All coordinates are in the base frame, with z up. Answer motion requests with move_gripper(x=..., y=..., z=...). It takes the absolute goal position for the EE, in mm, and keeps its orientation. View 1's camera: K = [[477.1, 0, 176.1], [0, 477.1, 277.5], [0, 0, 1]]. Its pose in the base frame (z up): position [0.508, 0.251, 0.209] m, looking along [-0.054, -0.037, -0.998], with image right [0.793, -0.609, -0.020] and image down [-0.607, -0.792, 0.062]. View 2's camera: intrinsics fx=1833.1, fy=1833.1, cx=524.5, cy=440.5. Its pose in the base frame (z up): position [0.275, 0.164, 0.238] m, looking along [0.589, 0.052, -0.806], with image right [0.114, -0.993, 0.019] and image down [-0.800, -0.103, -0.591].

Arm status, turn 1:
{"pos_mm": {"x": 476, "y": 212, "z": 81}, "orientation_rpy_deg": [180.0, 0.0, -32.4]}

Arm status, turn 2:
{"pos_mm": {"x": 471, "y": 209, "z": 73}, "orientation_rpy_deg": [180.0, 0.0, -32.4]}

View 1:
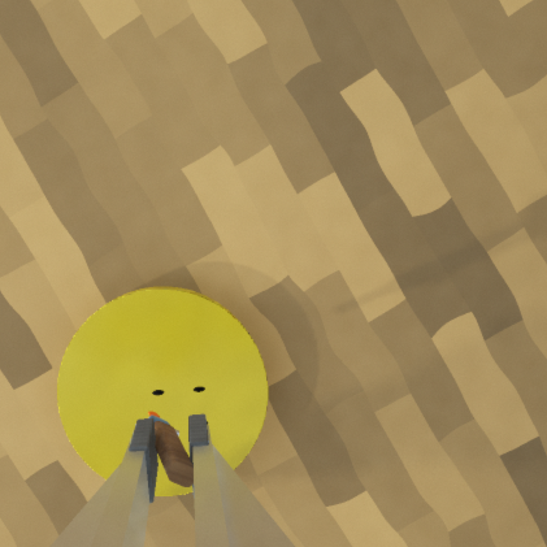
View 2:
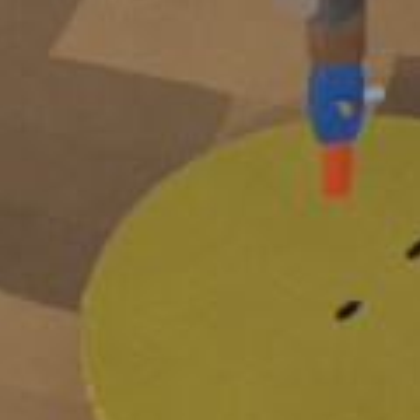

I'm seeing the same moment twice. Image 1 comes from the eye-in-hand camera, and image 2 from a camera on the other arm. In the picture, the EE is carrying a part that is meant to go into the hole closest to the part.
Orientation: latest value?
[180.0, 0.0, -32.4]

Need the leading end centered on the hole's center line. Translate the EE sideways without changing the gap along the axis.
move_gripper(x=471, y=209, z=73)

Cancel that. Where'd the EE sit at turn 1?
{"x": 476, "y": 212, "z": 81}
